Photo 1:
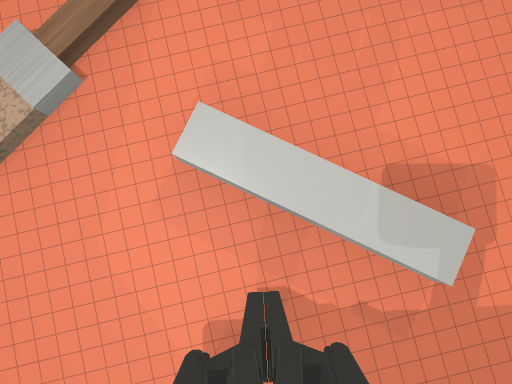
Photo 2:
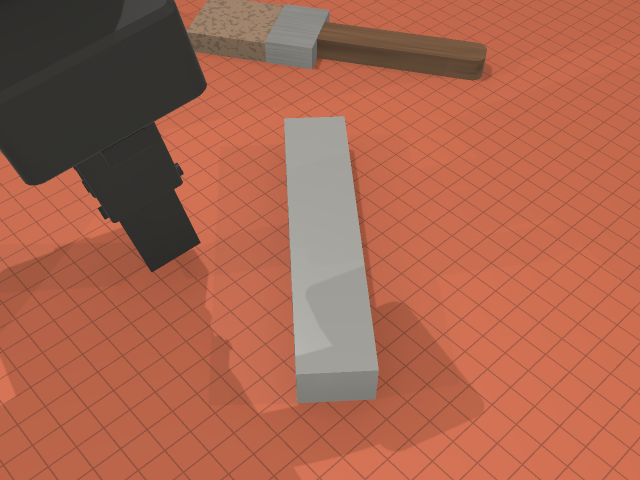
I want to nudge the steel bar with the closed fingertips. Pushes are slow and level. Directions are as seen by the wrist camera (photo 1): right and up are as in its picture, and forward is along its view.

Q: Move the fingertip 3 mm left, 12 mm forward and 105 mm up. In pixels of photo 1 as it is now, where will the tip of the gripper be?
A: (258, 96)

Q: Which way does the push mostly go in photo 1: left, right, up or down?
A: up

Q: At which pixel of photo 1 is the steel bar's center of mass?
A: (317, 192)

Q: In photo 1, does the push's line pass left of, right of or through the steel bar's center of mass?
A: Left of it

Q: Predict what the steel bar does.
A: It slides, and turns clockwise by about 35° (seen from above).
